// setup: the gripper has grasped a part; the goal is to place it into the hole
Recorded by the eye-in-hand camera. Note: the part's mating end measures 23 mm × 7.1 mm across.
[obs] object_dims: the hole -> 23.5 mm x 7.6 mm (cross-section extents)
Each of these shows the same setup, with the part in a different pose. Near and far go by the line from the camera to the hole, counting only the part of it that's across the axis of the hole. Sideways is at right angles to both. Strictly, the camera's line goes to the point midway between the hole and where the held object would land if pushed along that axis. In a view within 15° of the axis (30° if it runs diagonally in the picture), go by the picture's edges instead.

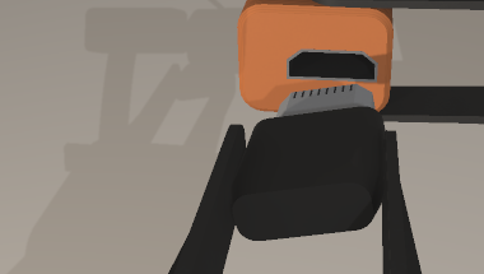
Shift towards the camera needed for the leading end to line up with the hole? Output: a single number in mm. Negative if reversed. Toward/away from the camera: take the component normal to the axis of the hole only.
-2.0
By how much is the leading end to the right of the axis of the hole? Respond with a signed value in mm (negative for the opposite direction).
-0.4
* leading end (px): [326, 100]

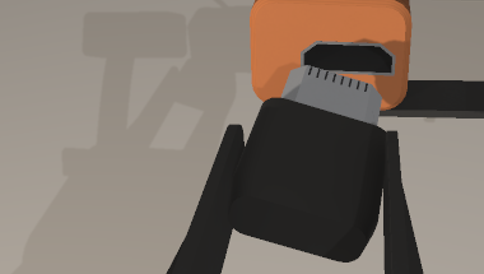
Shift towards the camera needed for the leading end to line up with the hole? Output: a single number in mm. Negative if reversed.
-1.2
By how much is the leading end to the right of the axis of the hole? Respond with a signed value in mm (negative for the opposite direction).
-2.4
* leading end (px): [336, 85]

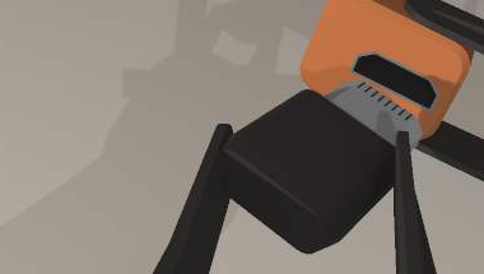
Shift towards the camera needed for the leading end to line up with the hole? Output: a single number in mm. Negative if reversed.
-3.2
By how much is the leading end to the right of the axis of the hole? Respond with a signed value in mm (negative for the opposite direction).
0.3
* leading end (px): [383, 108]

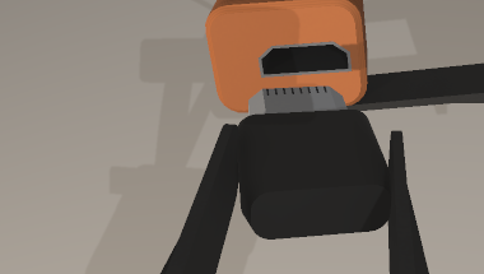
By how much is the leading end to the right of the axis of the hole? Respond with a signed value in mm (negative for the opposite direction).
-0.2
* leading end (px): [295, 100]

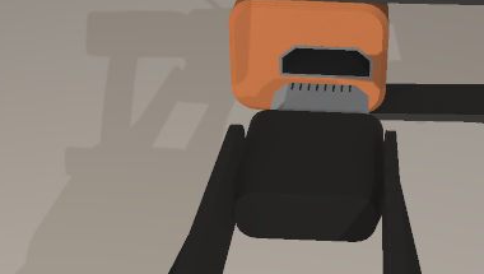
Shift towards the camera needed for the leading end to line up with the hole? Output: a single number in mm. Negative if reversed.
0.0
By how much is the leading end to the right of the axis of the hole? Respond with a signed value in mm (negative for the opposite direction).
0.0
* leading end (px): [321, 96]

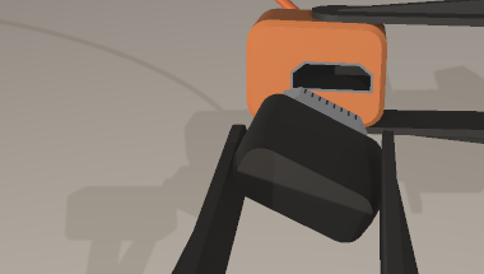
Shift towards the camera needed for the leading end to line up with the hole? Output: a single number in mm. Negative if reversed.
-2.4
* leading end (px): [324, 113]
